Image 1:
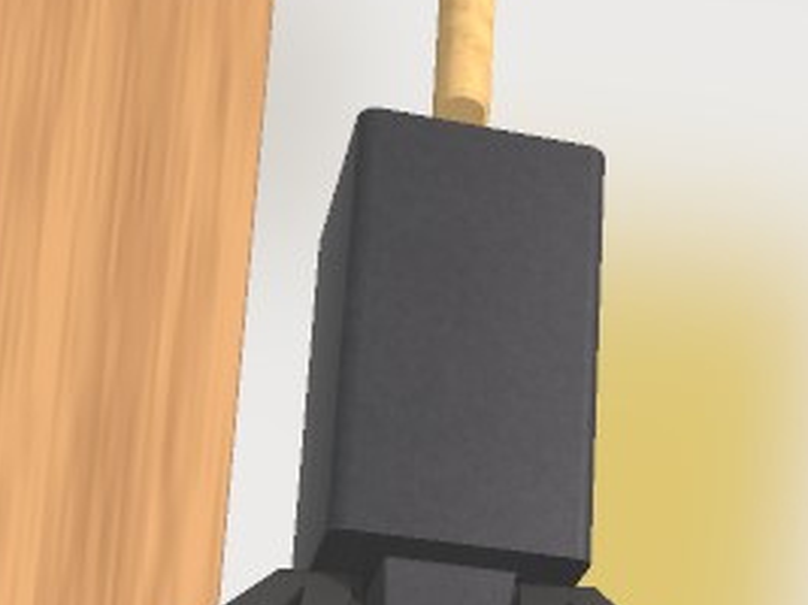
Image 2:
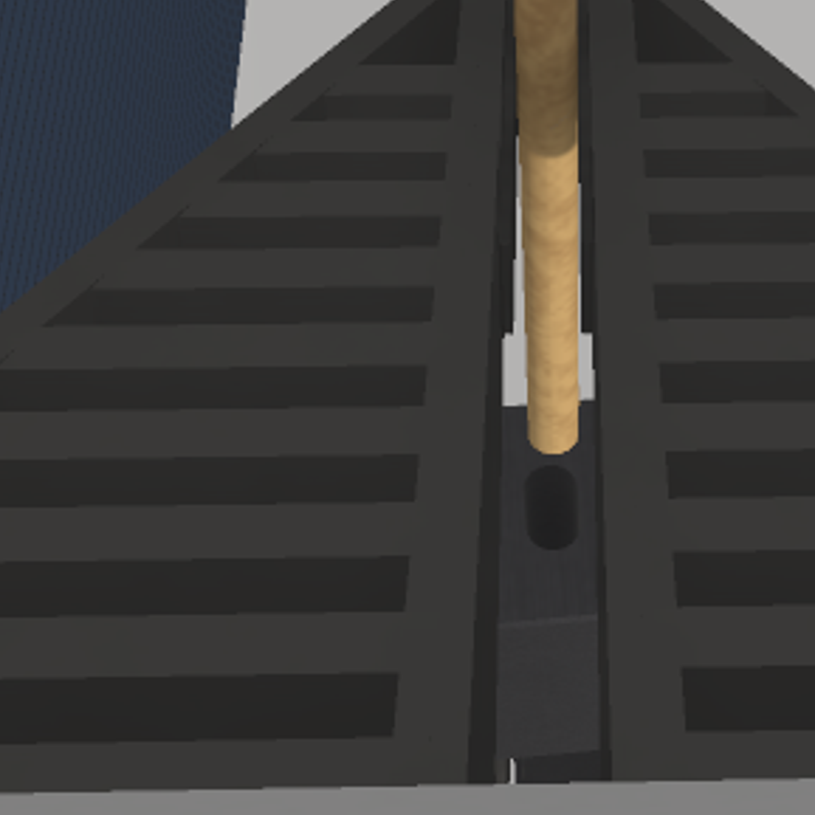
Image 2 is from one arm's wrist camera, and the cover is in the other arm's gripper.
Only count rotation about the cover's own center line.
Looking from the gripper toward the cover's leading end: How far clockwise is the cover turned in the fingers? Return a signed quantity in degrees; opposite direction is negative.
11

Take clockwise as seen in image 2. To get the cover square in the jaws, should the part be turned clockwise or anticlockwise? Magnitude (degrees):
clockwise, 11°

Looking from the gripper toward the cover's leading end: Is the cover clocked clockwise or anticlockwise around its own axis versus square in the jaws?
clockwise

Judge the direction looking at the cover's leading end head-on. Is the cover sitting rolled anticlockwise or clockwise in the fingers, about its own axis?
anticlockwise
